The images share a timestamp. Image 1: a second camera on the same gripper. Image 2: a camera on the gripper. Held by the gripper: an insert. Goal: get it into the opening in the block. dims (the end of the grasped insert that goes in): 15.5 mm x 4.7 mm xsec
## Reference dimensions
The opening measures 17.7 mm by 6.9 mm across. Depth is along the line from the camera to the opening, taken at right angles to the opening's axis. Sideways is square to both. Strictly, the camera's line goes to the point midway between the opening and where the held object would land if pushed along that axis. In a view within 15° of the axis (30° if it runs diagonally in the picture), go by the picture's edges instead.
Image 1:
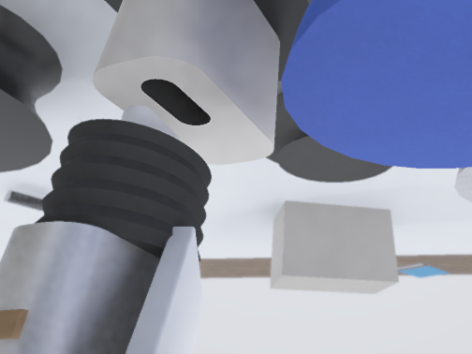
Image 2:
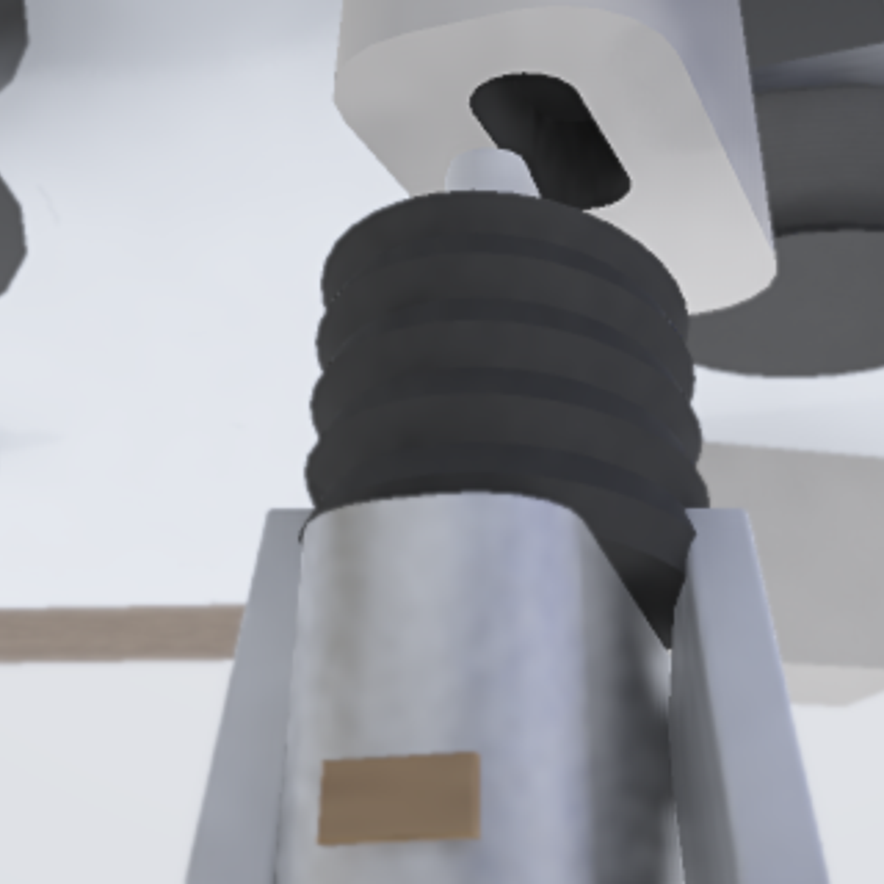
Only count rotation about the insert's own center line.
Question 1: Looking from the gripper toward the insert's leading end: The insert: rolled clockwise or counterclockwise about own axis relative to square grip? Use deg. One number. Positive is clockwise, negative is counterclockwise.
-14
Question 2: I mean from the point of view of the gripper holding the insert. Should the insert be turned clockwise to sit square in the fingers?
yes
